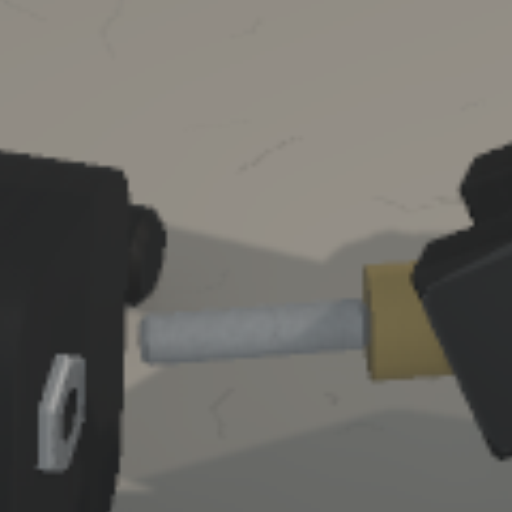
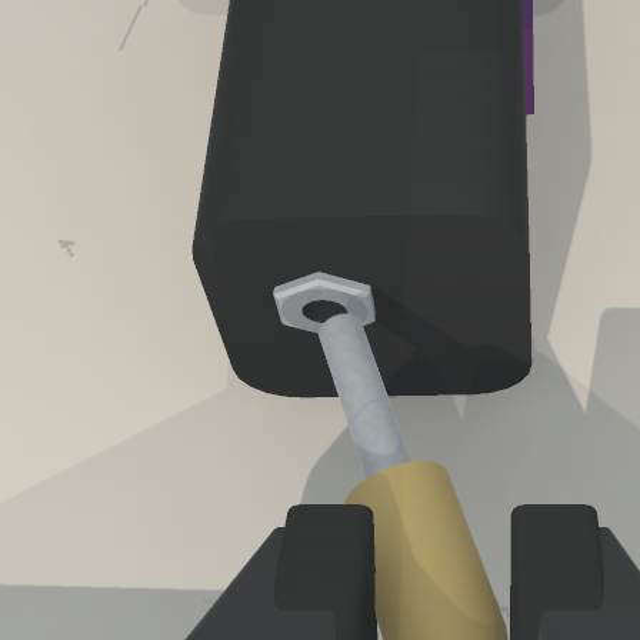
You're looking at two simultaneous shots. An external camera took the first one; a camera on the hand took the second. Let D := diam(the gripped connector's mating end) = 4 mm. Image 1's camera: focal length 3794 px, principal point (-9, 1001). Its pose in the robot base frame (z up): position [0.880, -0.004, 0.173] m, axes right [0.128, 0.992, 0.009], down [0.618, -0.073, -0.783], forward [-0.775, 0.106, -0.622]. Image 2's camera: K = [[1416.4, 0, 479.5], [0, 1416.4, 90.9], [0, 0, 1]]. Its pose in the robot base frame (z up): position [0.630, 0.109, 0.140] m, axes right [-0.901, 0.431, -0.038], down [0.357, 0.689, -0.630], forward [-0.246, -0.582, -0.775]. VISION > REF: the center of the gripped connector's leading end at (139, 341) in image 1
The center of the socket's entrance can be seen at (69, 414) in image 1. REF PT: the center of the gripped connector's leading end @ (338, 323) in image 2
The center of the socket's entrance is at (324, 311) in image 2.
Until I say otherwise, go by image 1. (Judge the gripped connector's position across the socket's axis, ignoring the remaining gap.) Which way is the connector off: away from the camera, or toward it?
toward
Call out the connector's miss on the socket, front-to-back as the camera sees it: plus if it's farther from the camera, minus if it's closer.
-1.1 mm
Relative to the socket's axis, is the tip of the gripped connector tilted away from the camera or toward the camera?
toward
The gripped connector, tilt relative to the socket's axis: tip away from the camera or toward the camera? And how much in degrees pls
toward, 15°
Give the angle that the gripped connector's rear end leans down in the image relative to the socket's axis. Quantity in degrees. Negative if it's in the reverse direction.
-14
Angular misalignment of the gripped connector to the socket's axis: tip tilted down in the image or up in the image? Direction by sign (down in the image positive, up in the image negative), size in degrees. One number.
14
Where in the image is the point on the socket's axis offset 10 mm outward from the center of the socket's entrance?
(189, 435)
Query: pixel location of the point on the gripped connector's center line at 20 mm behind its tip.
(393, 321)
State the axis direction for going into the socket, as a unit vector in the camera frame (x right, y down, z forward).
[-0.95, -0.20, 0.24]
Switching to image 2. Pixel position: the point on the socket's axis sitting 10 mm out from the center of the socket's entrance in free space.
(317, 406)
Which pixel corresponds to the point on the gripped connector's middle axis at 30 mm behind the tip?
(443, 628)
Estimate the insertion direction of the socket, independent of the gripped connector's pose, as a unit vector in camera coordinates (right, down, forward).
[0.00, -0.78, 0.63]
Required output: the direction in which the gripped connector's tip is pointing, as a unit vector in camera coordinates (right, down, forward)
[-0.33, -0.67, 0.66]
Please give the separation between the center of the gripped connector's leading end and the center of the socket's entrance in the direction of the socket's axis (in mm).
4.9 mm
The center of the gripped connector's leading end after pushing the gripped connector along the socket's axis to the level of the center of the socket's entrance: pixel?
(341, 276)
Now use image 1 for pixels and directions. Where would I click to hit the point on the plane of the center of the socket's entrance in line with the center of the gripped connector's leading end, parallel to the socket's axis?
(79, 331)
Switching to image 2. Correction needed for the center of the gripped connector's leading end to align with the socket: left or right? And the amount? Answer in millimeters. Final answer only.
left, 1.3 mm
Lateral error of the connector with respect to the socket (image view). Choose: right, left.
Right
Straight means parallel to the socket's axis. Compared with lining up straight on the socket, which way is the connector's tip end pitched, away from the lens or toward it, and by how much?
Away from the lens, 8°
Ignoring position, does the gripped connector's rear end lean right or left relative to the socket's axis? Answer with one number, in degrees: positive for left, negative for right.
-19
